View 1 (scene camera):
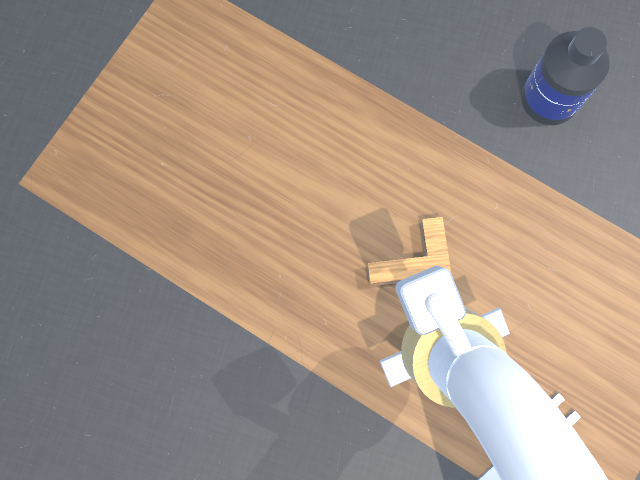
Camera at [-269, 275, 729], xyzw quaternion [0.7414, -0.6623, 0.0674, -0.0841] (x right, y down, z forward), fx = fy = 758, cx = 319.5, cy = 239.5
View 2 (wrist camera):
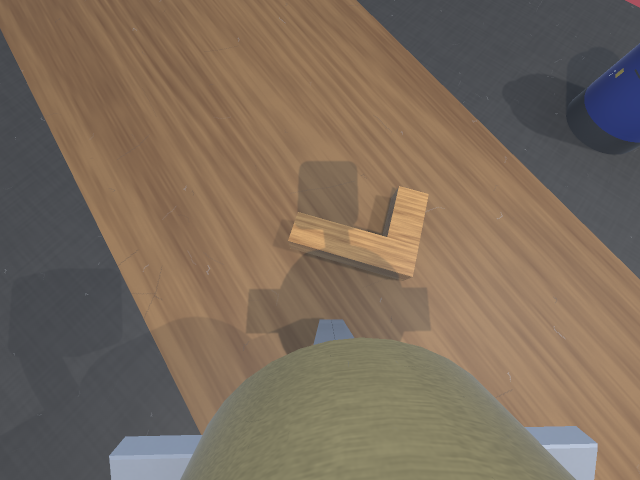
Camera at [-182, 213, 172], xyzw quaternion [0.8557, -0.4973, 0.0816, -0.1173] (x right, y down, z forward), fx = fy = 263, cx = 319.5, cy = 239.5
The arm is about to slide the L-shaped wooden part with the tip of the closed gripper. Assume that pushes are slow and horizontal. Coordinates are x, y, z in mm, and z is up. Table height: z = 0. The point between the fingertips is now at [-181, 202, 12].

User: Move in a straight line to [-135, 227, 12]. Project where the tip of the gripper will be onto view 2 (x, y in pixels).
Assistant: [331, 238]

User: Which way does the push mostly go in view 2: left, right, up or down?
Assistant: up

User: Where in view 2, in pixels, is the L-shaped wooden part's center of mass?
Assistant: [368, 238]

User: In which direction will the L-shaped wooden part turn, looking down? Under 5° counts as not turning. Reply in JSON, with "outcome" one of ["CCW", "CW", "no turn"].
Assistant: {"outcome": "CW"}
